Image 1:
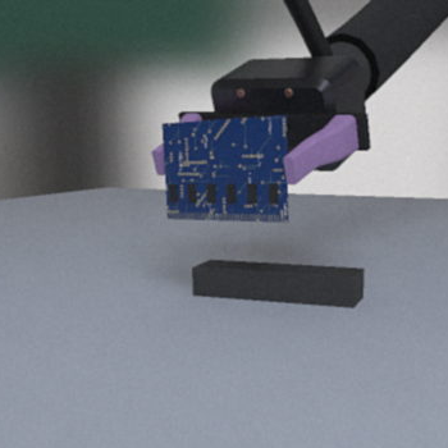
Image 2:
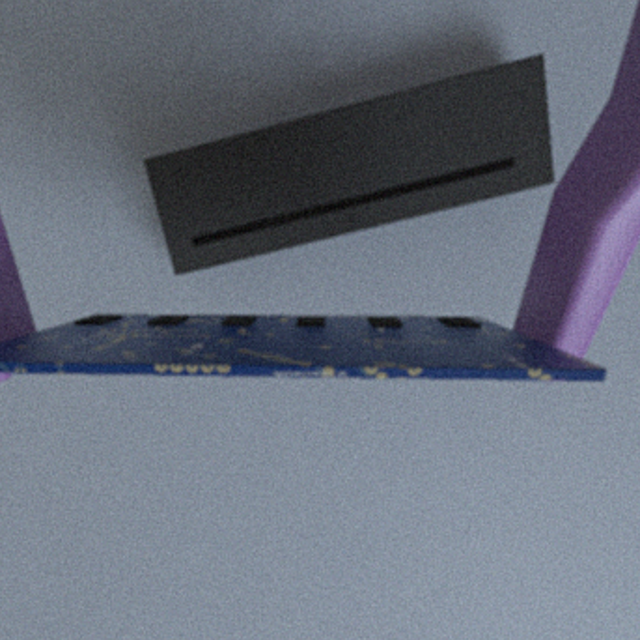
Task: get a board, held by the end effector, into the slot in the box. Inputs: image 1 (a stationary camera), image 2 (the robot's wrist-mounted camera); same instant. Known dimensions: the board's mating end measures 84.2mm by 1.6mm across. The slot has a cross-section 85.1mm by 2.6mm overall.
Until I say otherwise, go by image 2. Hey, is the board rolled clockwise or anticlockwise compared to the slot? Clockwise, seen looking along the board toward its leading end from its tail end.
clockwise
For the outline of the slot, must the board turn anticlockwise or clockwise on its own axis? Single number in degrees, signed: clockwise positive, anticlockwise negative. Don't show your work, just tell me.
-13
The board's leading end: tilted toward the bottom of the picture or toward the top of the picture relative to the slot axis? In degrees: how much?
0°
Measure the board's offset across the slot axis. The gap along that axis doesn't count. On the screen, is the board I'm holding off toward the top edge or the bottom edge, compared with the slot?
bottom
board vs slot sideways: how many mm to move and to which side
16 mm, right
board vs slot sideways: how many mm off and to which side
16 mm, left
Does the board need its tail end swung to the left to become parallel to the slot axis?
no
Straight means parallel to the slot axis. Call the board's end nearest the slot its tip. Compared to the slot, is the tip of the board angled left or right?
Right.
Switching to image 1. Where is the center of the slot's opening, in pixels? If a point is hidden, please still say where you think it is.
(271, 269)
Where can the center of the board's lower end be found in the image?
(225, 220)
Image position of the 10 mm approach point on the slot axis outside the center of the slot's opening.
(271, 253)
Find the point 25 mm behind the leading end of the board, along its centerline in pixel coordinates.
(223, 176)
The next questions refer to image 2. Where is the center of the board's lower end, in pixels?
(284, 318)
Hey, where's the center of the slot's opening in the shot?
(348, 202)
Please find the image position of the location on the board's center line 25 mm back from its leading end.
(276, 334)
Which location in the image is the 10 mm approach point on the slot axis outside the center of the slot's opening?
(352, 198)
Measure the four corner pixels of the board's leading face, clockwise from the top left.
(106, 313), (469, 315), (468, 323), (107, 320)
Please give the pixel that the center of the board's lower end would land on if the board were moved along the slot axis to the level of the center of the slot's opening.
(286, 305)
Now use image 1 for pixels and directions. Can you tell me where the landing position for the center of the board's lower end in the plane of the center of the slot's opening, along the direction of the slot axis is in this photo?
(225, 273)
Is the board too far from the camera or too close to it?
Too close to the camera, by 14 mm.
